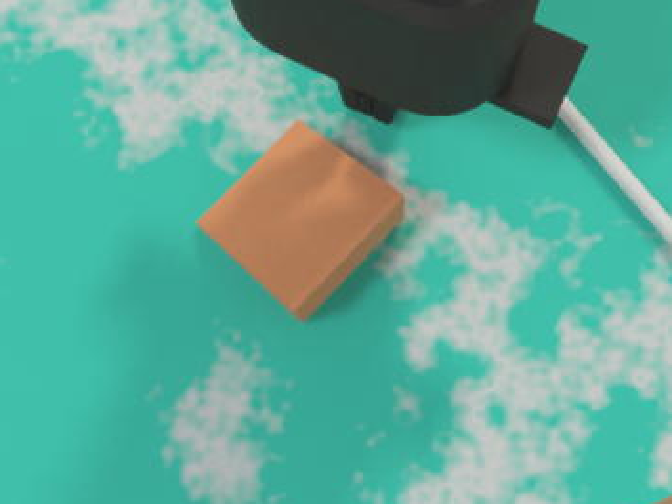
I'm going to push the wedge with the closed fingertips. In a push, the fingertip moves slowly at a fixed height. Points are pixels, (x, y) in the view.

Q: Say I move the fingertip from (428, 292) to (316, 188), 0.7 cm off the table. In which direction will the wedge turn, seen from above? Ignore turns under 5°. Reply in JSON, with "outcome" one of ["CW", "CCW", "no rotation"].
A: {"outcome": "CCW"}
